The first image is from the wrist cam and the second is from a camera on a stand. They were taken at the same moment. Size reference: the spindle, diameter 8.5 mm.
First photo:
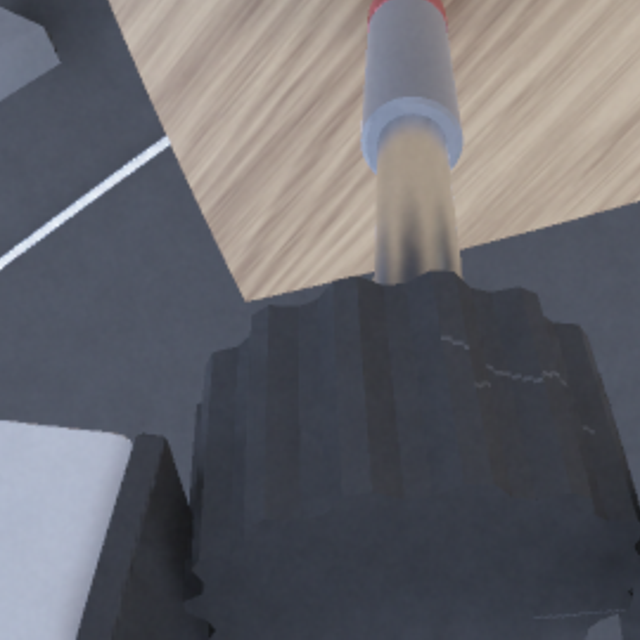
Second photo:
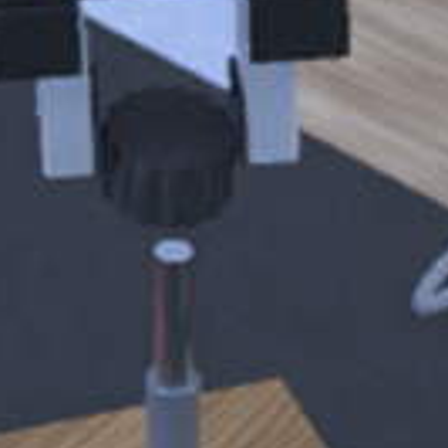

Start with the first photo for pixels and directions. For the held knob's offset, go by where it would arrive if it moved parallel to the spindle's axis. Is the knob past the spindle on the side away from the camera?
No

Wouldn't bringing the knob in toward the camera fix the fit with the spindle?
No

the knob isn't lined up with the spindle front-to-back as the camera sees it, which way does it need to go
back, away from the camera

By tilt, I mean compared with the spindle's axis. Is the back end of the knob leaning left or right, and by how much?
Right, 3.7°

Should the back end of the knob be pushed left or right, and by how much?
Left, 3.7°

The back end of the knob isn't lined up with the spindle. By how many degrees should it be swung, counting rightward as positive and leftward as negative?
-3.7°

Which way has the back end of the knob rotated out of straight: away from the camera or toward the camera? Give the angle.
Away from the camera, 8.3°

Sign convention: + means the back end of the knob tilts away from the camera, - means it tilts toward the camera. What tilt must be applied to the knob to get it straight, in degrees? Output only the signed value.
-8.3

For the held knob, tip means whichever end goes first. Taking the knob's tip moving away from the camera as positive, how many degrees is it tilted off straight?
-8.3°

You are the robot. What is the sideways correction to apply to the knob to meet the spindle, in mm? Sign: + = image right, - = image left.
+1.8 mm

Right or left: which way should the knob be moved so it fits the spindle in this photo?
right

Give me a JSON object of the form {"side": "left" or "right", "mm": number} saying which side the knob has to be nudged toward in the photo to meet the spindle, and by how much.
{"side": "right", "mm": 1.8}
